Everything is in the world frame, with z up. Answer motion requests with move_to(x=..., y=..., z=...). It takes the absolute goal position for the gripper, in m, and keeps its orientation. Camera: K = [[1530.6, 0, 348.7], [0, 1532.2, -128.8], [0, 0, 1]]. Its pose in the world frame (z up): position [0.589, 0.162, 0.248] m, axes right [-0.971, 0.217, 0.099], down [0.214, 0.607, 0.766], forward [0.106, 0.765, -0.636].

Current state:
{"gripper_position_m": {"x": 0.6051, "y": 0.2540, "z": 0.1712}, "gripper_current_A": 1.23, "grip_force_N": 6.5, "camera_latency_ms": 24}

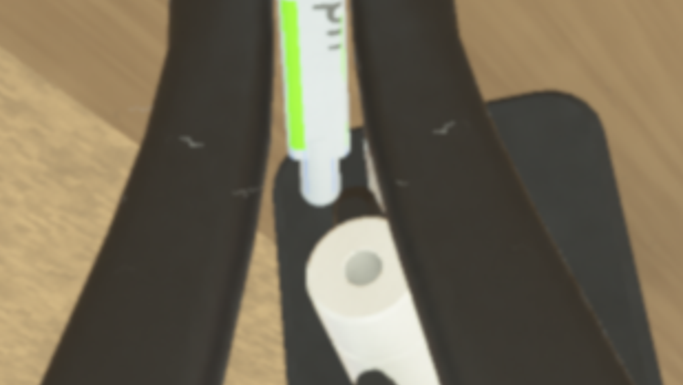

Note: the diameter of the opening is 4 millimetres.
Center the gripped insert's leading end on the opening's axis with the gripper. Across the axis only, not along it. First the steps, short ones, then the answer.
Now at {"x": 0.6051, "y": 0.2540, "z": 0.1712}
Move by {"x": -0.0009, "y": -0.0001, "z": 0.0006}
x: 0.6051 - 0.0009 = 0.6042
y: 0.2540 - 0.0001 = 0.2539
z: 0.1712 + 0.0006 = 0.1718
Final answer: move_to(x=0.6042, y=0.2539, z=0.1718)
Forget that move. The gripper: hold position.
move_to(x=0.6051, y=0.2540, z=0.1712)
